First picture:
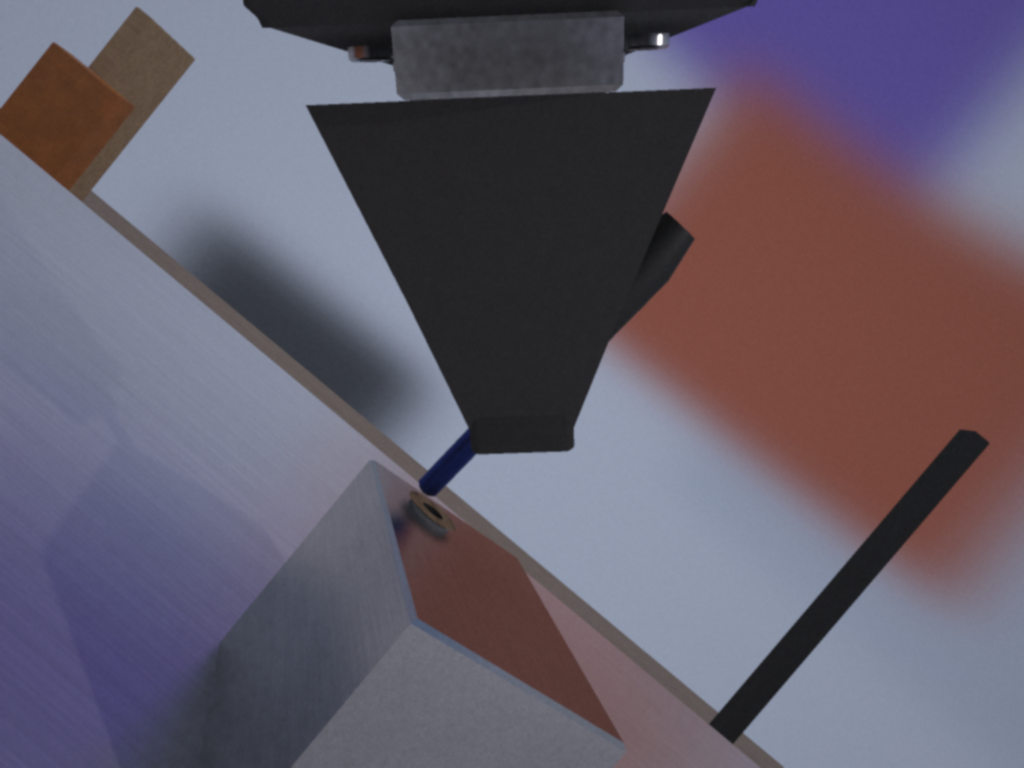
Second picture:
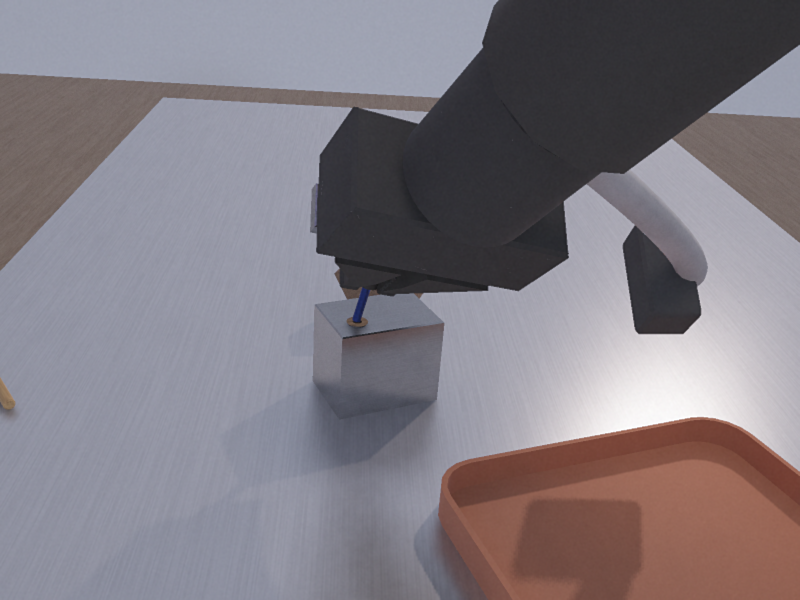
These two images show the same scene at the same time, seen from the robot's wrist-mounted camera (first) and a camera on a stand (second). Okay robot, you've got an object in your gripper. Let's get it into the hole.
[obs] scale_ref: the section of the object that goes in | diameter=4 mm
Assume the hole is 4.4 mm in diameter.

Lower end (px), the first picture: (425, 489)
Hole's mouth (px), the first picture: (432, 510)
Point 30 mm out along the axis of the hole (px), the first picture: (546, 374)
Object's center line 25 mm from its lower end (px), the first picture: (524, 387)
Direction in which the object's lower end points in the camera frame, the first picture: [-0.66, 0.70, 0.27]
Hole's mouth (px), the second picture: (357, 321)
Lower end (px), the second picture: (355, 321)
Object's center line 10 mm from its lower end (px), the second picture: (362, 301)
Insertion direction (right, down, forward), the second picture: [-0.06, 0.90, 0.44]
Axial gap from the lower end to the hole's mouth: 1.8 mm
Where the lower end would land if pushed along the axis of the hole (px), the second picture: (355, 324)
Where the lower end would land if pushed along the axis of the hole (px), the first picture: (418, 498)
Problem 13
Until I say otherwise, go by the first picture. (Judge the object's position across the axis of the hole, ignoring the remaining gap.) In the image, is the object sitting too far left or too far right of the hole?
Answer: Left
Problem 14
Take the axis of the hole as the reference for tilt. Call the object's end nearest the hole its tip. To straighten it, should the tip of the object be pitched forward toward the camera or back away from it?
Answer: The tip should be pitched forward toward the camera.
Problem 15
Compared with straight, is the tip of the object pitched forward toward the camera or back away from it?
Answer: The tip is pitched back away from the camera.
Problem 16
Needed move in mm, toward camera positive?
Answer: 0.7 mm
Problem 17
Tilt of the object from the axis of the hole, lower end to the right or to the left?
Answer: Left
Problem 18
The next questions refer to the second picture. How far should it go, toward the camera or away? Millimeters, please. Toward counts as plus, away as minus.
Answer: -3.2 mm
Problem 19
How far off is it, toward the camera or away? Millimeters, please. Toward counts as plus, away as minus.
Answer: +3.2 mm
